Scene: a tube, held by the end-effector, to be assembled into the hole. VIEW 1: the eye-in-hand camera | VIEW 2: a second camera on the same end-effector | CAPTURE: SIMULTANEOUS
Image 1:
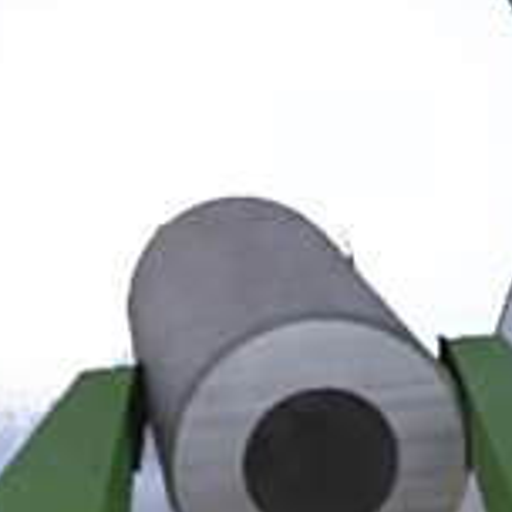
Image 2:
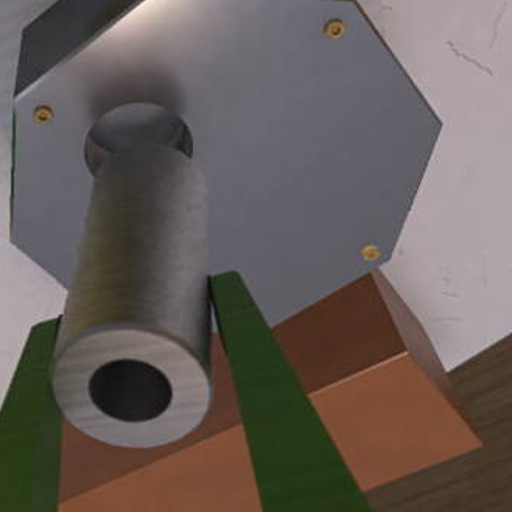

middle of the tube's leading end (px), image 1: (239, 306)
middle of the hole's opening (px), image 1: (249, 287)
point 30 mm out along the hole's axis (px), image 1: (249, 310)
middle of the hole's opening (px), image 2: (138, 150)
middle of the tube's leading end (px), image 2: (149, 194)
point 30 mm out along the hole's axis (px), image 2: (149, 228)
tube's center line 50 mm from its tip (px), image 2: (134, 350)
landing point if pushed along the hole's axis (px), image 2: (142, 148)
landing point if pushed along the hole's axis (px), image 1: (240, 291)

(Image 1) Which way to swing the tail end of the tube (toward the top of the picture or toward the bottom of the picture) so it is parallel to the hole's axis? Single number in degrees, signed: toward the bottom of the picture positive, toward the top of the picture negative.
-7

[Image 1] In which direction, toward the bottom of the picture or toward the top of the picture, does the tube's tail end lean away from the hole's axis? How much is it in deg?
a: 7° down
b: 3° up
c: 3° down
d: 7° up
a

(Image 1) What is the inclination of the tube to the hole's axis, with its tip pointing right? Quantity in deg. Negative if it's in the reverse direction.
-7

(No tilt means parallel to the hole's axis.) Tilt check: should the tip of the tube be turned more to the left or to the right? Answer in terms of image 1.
right

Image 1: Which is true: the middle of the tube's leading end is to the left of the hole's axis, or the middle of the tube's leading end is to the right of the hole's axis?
left

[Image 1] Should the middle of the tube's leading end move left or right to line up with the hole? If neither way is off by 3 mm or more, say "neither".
neither

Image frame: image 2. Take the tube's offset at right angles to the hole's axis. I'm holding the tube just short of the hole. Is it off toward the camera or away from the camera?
It's off toward the camera.

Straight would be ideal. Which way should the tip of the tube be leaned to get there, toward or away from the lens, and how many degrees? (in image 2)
Toward the lens, 7°

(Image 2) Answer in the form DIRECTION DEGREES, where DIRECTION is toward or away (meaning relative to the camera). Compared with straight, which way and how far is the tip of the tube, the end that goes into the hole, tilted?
away 7
